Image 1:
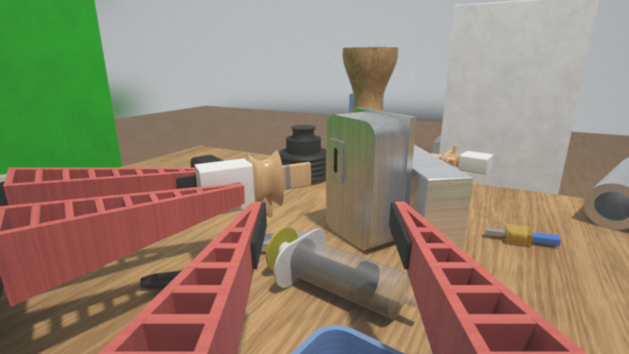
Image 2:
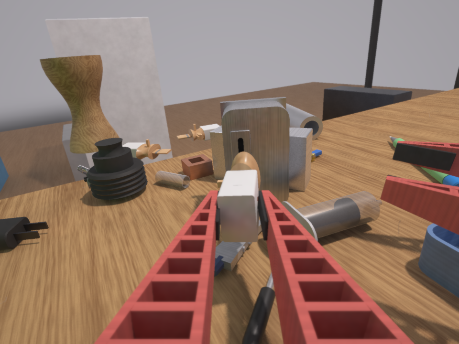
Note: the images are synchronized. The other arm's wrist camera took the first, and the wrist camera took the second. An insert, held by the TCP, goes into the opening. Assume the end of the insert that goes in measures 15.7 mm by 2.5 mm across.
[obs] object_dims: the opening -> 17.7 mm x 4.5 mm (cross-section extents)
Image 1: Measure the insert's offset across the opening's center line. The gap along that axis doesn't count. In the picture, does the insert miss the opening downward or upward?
It misses downward in the picture.
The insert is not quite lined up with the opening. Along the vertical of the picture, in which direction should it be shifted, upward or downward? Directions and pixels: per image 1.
Upward
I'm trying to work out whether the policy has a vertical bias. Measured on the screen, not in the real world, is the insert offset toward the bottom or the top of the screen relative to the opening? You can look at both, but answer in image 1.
Bottom
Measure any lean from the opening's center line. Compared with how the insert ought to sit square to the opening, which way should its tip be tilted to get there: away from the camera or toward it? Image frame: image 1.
Away from the camera
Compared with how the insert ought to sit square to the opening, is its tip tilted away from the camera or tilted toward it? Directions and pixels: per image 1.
Toward it
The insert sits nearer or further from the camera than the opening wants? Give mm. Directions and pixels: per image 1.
Nearer, 2.7 mm.
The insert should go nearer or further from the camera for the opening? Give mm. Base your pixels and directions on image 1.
Further, 2.7 mm.
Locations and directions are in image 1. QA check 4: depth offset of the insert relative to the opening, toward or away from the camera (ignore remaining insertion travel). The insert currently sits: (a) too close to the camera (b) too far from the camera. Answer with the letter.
a
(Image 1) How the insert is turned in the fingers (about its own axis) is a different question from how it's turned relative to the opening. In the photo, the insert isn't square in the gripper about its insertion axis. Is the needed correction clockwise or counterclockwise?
Clockwise
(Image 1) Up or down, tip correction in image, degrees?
Up 1.6°
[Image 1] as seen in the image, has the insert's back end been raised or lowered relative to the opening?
it's been raised.
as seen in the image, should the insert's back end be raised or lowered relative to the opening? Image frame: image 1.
it should be lowered.
